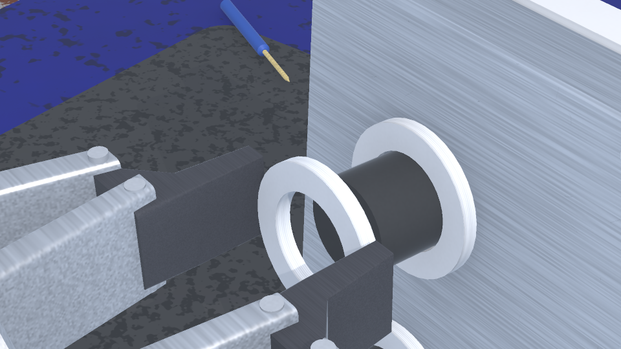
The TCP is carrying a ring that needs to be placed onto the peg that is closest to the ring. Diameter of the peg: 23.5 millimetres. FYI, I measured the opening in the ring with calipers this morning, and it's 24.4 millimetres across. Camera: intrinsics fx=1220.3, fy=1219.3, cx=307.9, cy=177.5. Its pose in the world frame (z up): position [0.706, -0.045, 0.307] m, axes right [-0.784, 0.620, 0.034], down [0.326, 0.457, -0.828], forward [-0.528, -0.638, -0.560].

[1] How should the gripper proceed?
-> It's lined up and straight, so slide it straight on.
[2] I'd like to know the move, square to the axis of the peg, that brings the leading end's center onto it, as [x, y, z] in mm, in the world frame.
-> [0.0, 0.0, 0.0]
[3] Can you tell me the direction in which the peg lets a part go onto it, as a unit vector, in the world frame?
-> [-1.00, 0.00, 0.00]
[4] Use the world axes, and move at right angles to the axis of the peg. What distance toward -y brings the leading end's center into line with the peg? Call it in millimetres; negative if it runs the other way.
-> 0
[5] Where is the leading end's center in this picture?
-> [324, 238]
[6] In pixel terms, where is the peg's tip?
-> [346, 228]
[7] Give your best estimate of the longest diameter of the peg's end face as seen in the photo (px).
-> 107 px
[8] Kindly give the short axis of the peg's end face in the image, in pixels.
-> 58 px
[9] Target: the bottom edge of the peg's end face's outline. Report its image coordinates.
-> [368, 277]
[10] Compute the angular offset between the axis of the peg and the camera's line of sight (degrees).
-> 57°
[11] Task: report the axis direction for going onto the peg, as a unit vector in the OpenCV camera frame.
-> [0.78, -0.33, 0.53]
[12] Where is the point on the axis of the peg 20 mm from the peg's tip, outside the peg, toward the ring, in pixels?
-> [273, 261]
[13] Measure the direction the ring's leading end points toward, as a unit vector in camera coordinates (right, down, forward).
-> [0.78, -0.33, 0.53]
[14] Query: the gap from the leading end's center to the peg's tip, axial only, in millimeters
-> 6 mm
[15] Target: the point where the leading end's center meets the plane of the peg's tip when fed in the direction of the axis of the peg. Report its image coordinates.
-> [346, 228]
